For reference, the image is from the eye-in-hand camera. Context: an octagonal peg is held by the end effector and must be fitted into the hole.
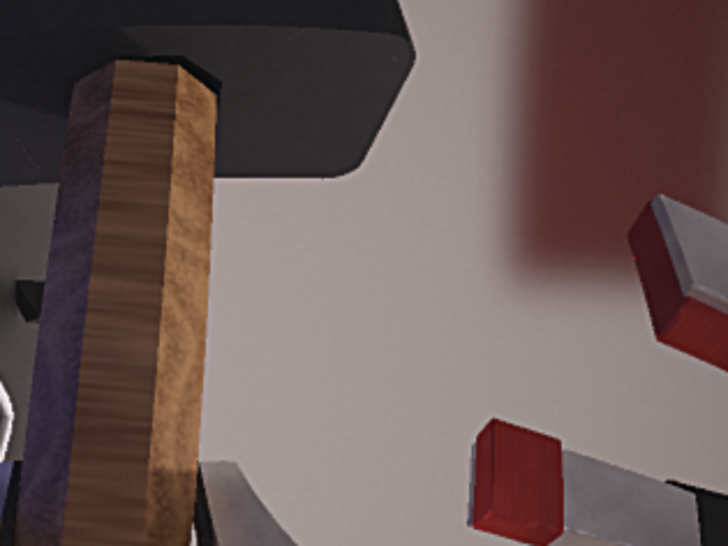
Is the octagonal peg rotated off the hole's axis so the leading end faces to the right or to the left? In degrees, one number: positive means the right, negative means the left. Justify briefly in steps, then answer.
Leading end at (143, 105)
50 mm back along its center line: (121, 344)
If it were straight, that would be at (155, 345)
The difference has a component of 33.1 px to the left
At about 5.85 px/mm, that's 33.1 / 5.85 = 5.7 mm
Its back end leans asin(5.7 / 50) = 7° that way, so its leading end points to the right
=> 7
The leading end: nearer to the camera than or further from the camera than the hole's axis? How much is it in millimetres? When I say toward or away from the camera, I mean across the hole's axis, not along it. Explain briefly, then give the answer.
Leading end at (143, 105), hole at (151, 99)
Gap along the axis ≈ 3.0 mm
Pushed straight in, it lands at (143, 93)
Its miss has a component of 6.3 px nearer to the camera
Scale that way ≈ 2.91 px/mm
Offset = 6.3 / 2.91 = 2.2 mm
=> Nearer, 2.2 mm
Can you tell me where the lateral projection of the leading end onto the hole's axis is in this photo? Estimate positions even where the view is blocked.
(152, 111)
